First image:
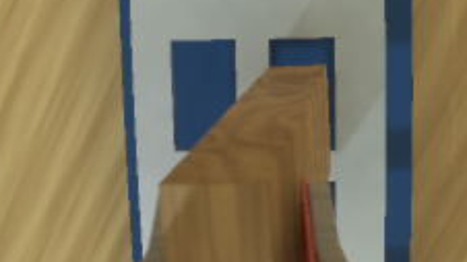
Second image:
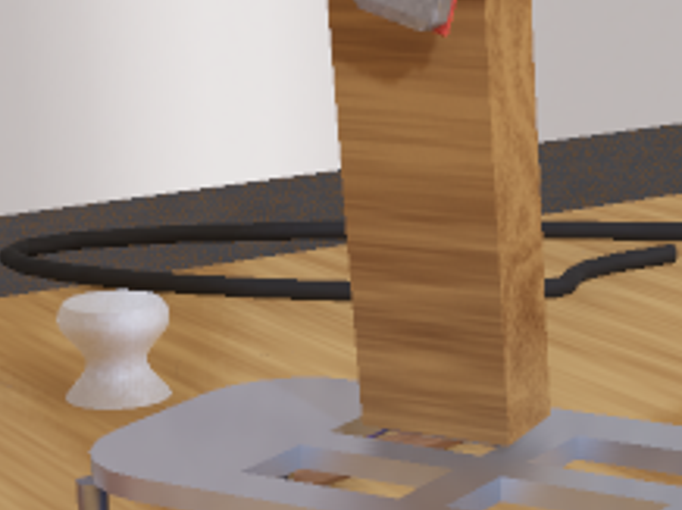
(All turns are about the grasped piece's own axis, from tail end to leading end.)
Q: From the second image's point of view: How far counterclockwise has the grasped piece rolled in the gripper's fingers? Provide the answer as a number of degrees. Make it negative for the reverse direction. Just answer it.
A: 1.8

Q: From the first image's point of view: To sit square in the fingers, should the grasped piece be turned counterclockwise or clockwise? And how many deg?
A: Clockwise, 1.8 degrees

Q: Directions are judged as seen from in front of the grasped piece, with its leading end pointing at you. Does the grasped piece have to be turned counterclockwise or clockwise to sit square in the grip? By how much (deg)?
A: Counterclockwise, 1.8 degrees
